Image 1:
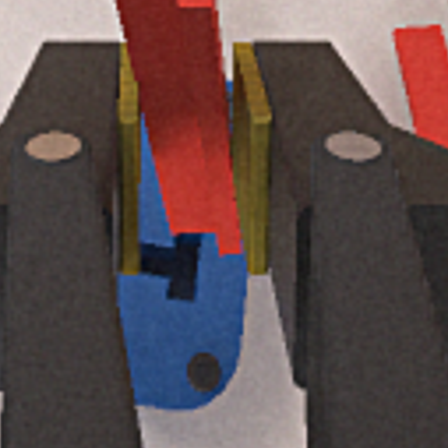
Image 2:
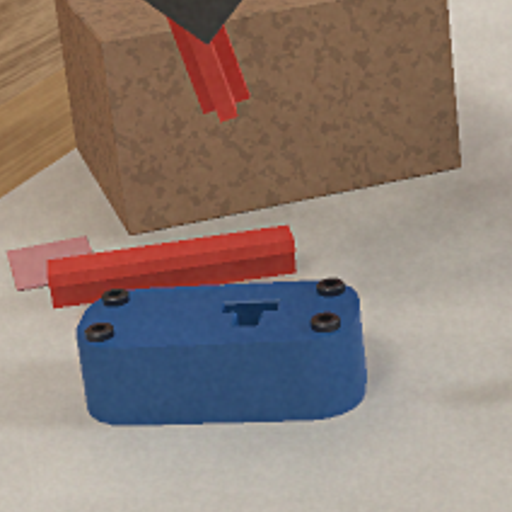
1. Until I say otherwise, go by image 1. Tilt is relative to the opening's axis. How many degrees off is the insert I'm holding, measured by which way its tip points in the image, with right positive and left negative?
6°
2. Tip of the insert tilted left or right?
Right
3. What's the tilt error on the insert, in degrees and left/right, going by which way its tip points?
6° right
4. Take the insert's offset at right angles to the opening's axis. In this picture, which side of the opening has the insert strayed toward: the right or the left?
It has strayed toward the right.
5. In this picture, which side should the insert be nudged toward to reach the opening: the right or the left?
It should be nudged toward the left.
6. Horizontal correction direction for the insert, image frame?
left
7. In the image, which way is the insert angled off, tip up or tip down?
Tip down
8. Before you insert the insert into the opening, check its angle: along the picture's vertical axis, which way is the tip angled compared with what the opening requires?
Down
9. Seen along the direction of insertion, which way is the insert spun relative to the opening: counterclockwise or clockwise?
It's spun counterclockwise.
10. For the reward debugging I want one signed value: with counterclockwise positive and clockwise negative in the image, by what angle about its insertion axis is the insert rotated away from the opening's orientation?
9°
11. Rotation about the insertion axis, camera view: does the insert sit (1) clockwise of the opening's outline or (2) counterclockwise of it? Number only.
2
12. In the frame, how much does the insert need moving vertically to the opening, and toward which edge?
0.8 mm, toward the top edge
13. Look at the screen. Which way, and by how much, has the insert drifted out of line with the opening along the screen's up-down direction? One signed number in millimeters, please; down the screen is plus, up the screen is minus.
+0.8 mm
